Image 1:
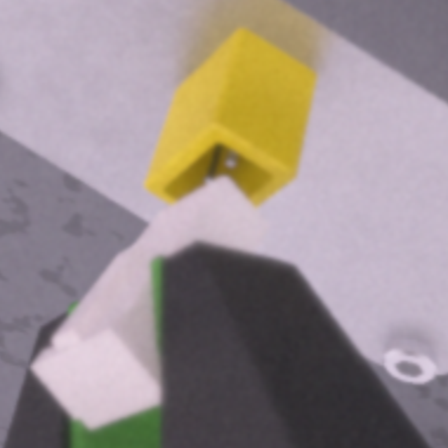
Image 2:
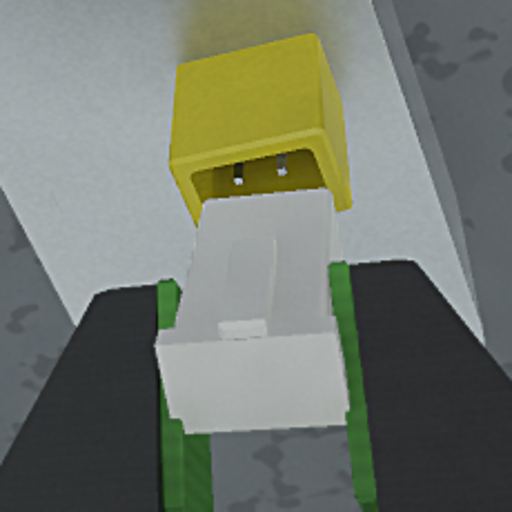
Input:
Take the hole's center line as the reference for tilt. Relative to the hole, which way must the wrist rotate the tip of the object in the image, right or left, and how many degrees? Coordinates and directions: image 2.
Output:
Left, 4.2 degrees
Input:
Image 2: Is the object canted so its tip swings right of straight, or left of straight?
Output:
Right
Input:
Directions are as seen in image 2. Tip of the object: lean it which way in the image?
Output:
Left
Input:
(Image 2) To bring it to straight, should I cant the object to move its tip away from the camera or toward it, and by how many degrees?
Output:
Tip toward the camera, 16.0°
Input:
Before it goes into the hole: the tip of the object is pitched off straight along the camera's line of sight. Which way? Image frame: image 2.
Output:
Away from the lens
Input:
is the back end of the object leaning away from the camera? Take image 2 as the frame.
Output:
no
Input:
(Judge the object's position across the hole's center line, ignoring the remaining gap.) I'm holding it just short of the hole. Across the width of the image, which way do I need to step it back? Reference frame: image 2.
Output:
To the left.
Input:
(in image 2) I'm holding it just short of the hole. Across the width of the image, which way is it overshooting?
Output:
To the right.
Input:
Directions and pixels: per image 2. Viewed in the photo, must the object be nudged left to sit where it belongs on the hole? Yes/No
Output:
Yes
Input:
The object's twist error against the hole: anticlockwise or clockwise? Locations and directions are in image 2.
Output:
The twist error is clockwise.
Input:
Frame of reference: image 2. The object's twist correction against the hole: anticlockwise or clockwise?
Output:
The twist correction is anticlockwise.
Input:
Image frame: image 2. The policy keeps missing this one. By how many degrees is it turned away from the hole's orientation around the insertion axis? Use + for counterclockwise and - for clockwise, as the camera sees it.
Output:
-6.7°
